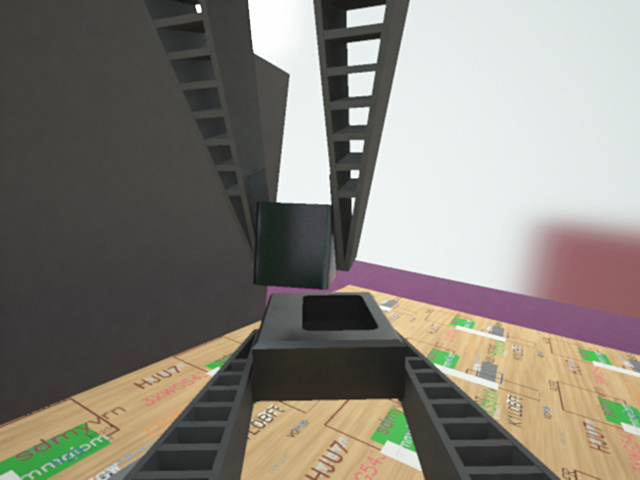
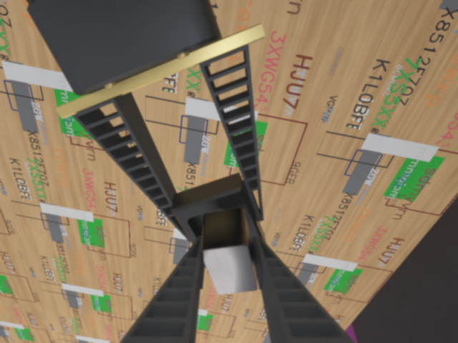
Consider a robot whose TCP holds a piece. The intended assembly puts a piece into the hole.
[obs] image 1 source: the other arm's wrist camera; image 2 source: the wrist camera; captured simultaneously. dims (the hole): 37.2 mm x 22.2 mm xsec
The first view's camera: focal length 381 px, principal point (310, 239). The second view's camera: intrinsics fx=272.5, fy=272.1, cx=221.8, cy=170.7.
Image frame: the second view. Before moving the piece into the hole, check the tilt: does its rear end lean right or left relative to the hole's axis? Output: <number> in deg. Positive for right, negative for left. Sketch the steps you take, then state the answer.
Leading end at (230, 234)
20 mm back along its center line: (231, 270)
If it were straight, that would be at (232, 267)
The difference has a component of 1.2 px left
At about 2.29 px/mm, that's 1.2 / 2.29 = 0.5 mm
Its rear end leans asin(0.5 / 20) = 1° that way, so its leading end points right
Final answer: -1
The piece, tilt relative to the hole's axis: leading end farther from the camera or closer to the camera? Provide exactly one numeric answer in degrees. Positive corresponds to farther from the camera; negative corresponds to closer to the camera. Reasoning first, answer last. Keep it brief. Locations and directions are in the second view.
If it were straight, the piece would be seen about 44° from end-on
It's seen about 50° from end-on
Its rear end leans 50 - 44 = 6° farther from the camera, so its leading end points closer to the camera
Final answer: -6
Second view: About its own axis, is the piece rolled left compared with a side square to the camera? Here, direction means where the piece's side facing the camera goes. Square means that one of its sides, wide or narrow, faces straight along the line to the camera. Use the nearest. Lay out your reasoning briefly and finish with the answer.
Across its leading end, its midline runs from (211, 237) to (249, 231)
Square to the camera, that would run from (210, 234) to (249, 233)
So it's rolled about 10° left
Final answer: Yes
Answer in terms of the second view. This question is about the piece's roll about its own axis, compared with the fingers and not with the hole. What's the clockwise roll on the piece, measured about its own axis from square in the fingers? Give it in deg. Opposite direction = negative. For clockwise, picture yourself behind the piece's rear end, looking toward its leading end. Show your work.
Across its leading end, its midline runs from (211, 237) to (249, 231)
Square in the fingers, that would run from (210, 234) to (249, 234)
So it's rolled about 13° counterclockwise
Final answer: -13
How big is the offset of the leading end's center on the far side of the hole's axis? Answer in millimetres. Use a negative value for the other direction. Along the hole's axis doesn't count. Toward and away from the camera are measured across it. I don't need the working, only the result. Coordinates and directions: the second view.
-14.7
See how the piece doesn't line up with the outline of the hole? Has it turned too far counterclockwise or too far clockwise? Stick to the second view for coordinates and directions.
clockwise
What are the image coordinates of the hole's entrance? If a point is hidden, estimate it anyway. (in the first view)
(335, 310)
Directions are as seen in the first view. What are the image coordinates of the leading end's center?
(300, 278)
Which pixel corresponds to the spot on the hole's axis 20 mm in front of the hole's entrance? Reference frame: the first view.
(335, 249)
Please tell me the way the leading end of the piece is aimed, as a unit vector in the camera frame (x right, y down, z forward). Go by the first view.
[-0.05, 1.00, 0.03]
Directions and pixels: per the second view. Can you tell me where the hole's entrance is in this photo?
(217, 237)
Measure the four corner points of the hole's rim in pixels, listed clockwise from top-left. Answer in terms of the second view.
(185, 219), (223, 207), (245, 253), (211, 263)
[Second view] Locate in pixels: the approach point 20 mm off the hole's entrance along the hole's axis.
(217, 265)
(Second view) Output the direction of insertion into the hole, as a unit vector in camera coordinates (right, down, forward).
[-0.03, -0.51, 0.86]
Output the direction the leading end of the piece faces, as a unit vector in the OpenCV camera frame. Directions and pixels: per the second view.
[0.00, -0.60, 0.80]
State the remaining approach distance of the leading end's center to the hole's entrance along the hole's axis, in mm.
13.4 mm
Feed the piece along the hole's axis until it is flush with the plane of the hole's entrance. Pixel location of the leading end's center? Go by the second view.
(228, 216)
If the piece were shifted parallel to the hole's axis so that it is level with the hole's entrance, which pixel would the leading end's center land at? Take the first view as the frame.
(300, 322)
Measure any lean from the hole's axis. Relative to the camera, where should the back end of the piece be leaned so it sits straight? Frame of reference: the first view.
Toward the camera
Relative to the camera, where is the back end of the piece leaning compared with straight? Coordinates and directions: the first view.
Away from the camera
